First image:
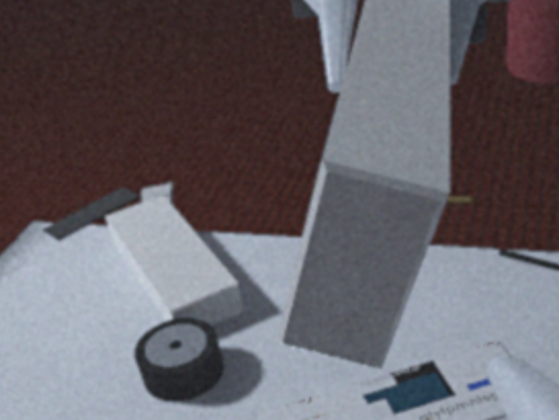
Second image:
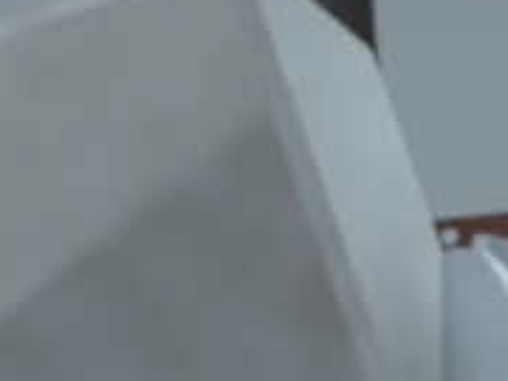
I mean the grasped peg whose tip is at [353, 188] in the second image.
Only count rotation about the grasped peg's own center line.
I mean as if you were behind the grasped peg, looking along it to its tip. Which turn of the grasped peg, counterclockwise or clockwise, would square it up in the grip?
clockwise
